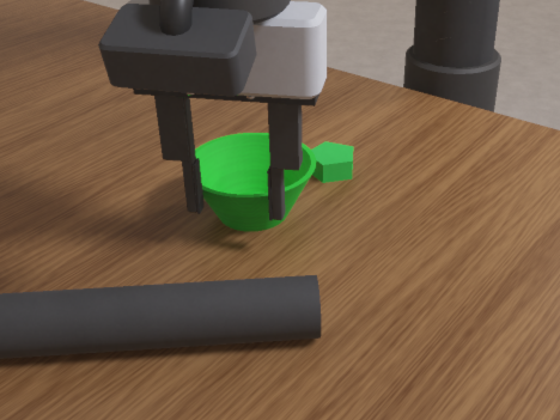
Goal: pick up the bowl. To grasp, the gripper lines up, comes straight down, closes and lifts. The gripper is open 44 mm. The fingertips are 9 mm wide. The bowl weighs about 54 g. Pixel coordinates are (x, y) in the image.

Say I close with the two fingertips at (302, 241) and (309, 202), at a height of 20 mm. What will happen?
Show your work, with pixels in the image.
Way in: a finger hits the bowl at (302, 177).
Answer: A finger hits the bowl on the way in.
